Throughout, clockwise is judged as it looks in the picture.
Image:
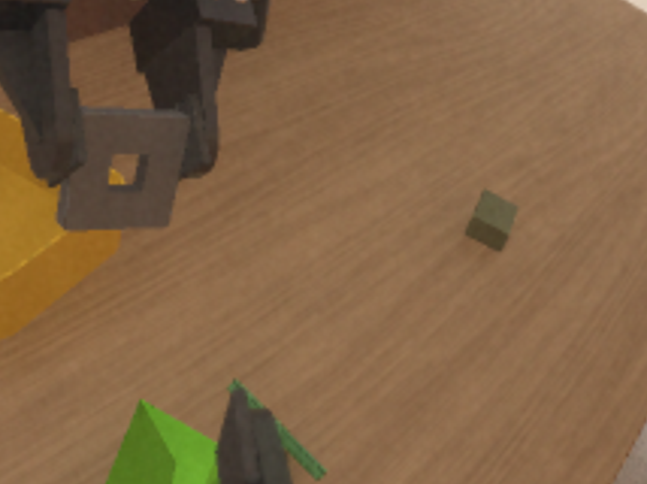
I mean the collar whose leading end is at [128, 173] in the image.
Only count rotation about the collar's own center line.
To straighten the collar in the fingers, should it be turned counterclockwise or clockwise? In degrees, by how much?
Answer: 0°
